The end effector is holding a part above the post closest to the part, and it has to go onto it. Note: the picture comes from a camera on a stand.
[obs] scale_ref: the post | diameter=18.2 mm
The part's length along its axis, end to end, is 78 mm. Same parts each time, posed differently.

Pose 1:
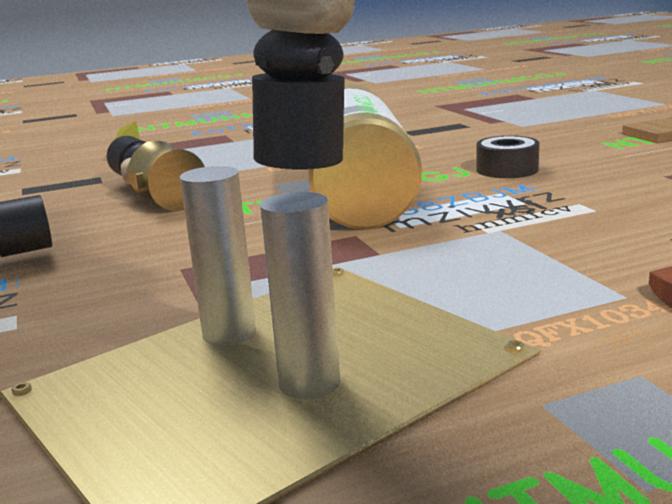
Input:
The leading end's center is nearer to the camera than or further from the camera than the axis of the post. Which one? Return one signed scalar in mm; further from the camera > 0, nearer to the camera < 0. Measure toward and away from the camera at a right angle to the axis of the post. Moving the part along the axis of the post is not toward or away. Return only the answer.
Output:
4.9

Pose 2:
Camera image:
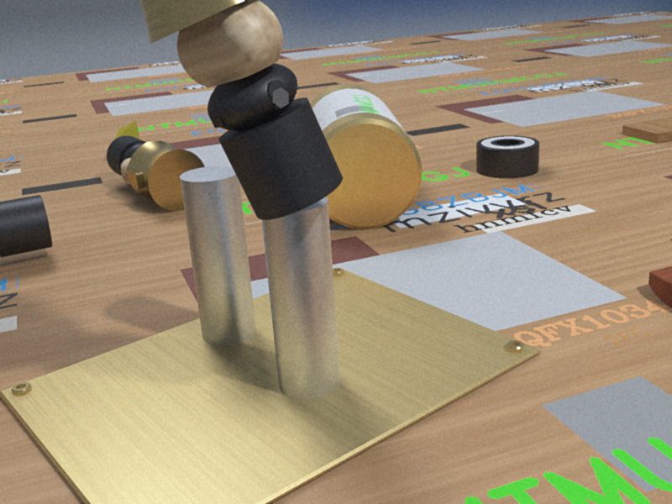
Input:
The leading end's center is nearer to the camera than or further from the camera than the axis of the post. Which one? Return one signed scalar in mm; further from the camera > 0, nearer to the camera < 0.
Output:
-10.0

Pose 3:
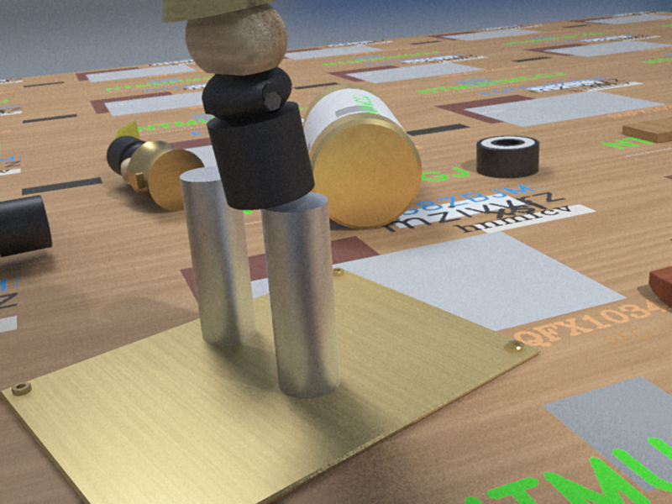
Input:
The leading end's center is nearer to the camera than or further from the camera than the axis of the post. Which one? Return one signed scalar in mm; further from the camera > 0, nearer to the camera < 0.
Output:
0.8

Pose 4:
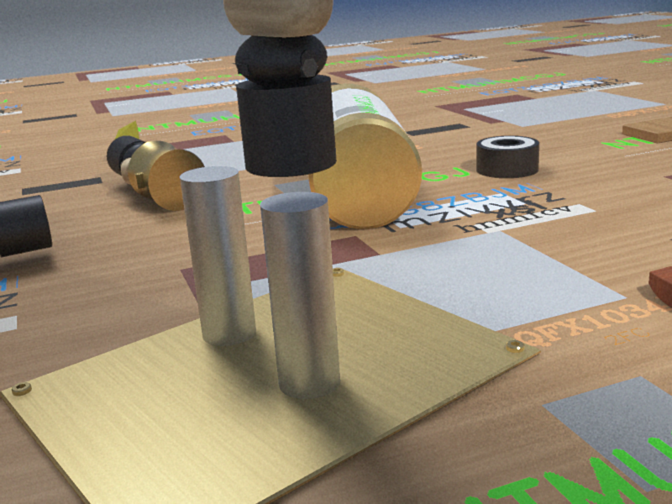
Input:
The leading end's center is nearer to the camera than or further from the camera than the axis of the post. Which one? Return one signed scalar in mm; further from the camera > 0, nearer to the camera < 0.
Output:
0.0

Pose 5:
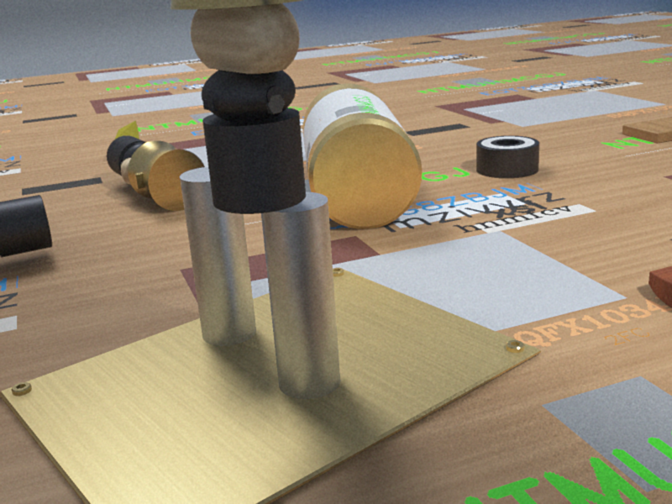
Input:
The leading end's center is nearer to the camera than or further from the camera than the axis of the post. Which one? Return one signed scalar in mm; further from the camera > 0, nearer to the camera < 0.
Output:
-5.7

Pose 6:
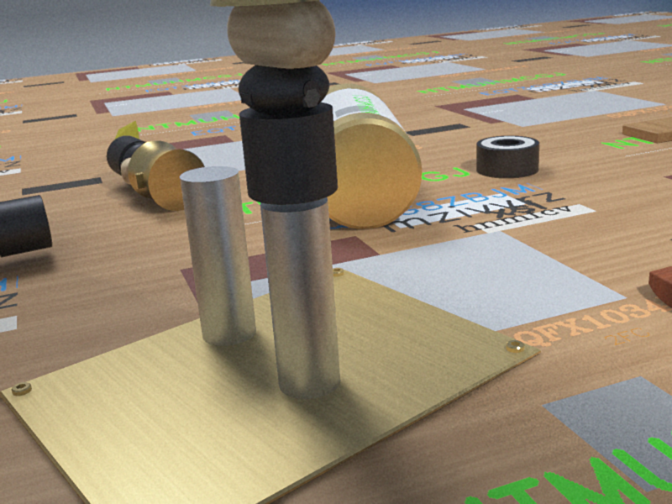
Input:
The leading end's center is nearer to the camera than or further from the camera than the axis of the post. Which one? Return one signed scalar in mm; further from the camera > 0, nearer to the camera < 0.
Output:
0.0

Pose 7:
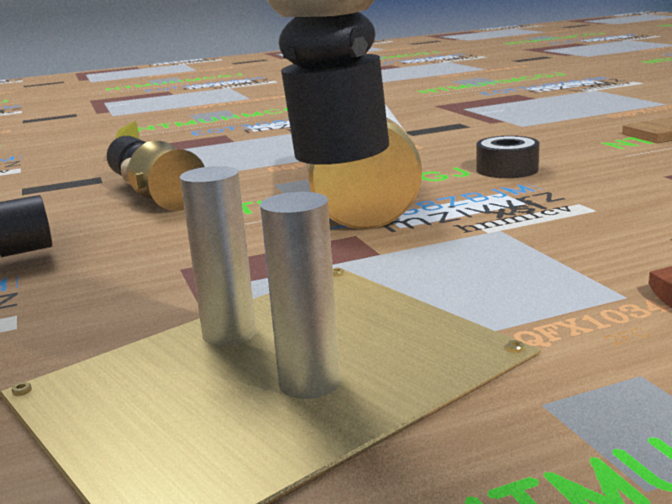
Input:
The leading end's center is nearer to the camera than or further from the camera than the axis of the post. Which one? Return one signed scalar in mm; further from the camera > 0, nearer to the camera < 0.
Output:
-7.9
